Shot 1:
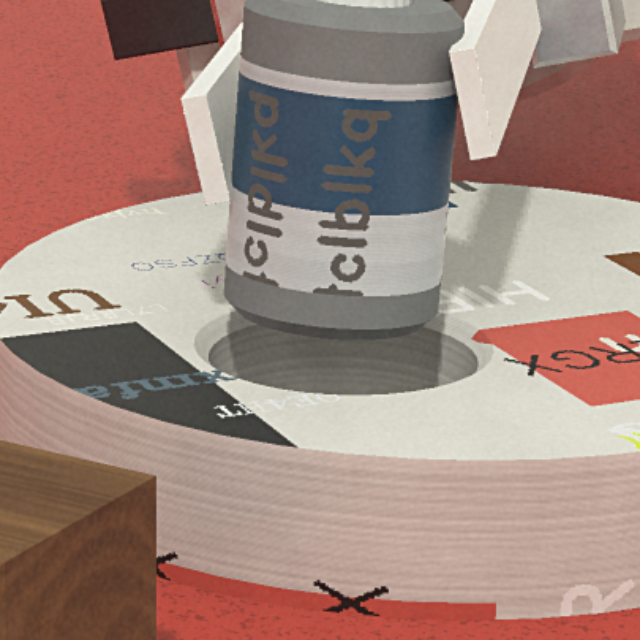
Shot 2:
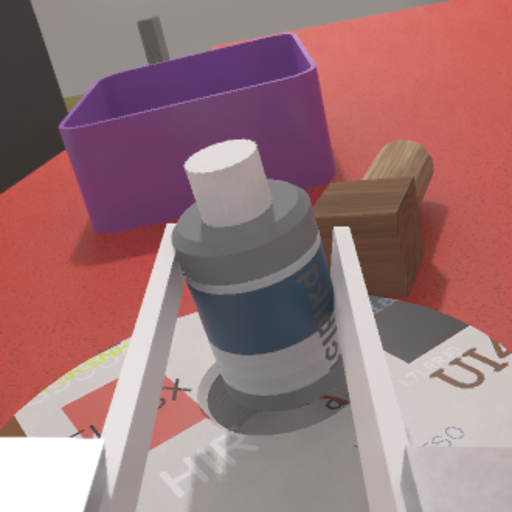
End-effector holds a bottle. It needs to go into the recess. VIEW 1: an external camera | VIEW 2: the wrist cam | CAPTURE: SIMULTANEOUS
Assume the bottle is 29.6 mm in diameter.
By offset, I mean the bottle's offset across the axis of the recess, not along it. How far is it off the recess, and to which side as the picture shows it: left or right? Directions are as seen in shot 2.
2 mm to the right
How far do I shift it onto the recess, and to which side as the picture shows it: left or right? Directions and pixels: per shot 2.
2 mm to the left
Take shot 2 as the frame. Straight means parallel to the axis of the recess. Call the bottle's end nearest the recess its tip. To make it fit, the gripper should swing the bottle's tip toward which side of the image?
Left
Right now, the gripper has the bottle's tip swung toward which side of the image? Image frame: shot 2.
Right
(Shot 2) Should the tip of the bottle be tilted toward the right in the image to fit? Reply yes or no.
no
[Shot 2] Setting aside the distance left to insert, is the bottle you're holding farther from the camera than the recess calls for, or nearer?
Nearer
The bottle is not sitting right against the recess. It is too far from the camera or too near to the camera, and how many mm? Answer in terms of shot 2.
Too near to the camera, by 3 mm.
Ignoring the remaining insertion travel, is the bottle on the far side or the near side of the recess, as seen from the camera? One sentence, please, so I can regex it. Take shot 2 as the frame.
It is on the near side.
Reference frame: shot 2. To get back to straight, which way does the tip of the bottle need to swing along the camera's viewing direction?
Toward the camera
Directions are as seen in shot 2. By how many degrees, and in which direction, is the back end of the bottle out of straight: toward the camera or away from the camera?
4°, toward the camera
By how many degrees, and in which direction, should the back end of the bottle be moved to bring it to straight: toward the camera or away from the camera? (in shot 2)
4°, away from the camera
